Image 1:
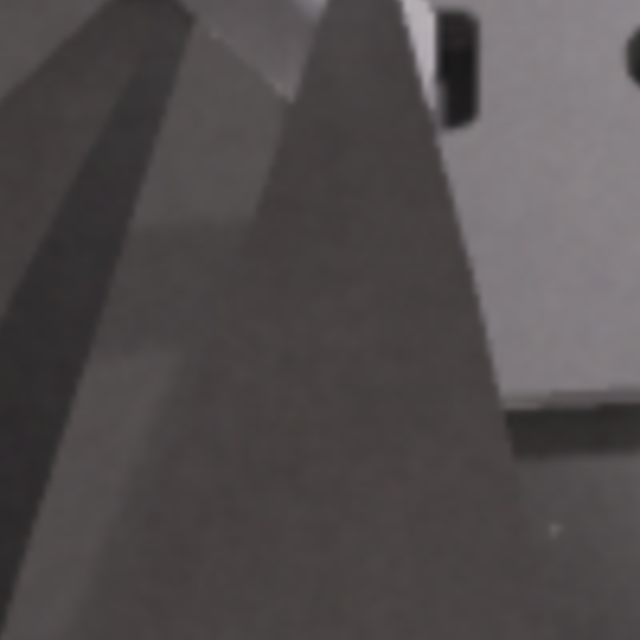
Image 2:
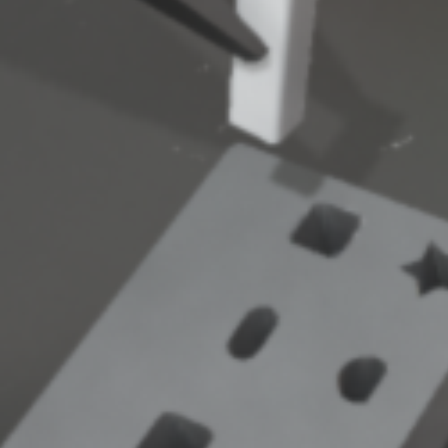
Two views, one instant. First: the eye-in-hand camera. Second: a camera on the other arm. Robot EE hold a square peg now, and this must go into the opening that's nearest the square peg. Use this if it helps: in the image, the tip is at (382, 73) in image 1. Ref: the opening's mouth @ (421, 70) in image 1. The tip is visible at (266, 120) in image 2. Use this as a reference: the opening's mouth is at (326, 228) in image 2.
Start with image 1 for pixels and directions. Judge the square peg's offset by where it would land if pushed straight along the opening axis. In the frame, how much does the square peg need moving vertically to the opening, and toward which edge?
6.4 mm, toward the top edge
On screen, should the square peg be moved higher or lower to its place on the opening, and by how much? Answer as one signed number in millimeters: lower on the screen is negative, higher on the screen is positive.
+6.4 mm
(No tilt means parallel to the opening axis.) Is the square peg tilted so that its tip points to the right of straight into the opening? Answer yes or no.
yes
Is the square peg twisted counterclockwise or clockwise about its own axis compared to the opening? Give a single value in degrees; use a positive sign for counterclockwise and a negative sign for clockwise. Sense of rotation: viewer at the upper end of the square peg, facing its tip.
+0.8
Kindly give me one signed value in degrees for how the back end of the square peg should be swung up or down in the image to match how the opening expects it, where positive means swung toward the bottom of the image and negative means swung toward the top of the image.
+9.8°
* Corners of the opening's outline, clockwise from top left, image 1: (368, 15), (476, 9), (476, 126), (364, 132)
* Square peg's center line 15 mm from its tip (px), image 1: (314, 5)
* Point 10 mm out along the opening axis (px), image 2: (316, 196)
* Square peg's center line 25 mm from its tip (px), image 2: (276, 8)
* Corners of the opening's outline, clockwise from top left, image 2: (316, 197), (365, 216), (335, 259), (287, 239)
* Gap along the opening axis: 29.0 mm
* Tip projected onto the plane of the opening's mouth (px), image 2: (299, 217)
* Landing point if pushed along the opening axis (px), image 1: (420, 134)
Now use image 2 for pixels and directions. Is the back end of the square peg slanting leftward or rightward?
It slants rightward.
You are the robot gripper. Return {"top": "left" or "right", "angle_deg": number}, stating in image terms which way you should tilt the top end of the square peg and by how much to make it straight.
{"top": "left", "angle_deg": 18.7}
